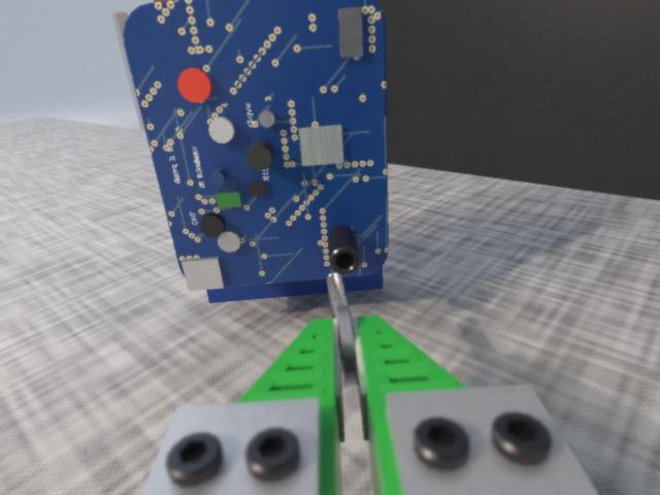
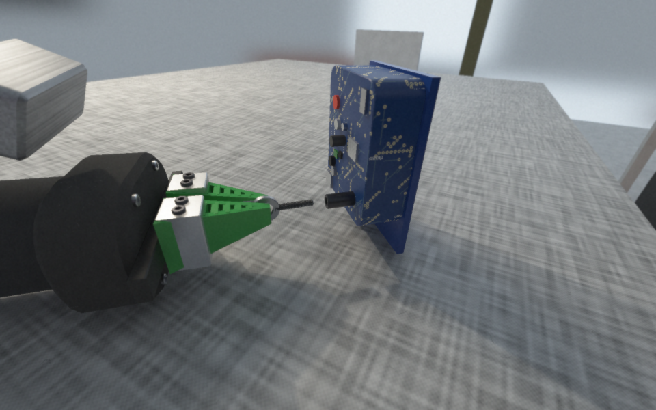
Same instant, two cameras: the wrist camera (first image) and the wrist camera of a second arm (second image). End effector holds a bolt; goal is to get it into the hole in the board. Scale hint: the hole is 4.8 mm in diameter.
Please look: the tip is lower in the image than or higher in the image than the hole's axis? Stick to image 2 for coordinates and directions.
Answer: higher
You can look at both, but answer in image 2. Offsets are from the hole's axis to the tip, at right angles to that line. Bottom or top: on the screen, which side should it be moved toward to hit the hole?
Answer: bottom
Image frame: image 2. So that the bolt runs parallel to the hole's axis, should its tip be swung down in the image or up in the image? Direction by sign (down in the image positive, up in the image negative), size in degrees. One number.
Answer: 1
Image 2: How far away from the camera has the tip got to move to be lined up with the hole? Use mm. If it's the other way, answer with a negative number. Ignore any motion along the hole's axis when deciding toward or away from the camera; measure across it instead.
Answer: -3
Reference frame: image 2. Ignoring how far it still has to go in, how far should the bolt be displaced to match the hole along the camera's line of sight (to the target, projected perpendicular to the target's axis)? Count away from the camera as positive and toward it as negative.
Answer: -3 mm
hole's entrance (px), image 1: (345, 261)
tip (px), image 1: (334, 279)
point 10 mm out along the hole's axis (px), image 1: (348, 281)
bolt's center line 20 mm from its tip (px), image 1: (343, 328)
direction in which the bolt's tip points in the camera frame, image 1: [-0.08, -0.43, 0.90]
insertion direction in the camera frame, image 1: [-0.04, -0.42, 0.91]
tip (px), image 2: (312, 202)
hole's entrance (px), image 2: (326, 201)
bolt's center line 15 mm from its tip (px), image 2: (285, 206)
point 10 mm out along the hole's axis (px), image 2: (308, 204)
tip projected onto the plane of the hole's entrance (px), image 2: (324, 200)
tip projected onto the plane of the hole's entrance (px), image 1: (333, 266)
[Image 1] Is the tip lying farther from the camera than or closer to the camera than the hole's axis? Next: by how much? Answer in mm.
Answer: 1 mm farther
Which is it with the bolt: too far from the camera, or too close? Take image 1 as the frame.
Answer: Too far from the camera, 1 mm.
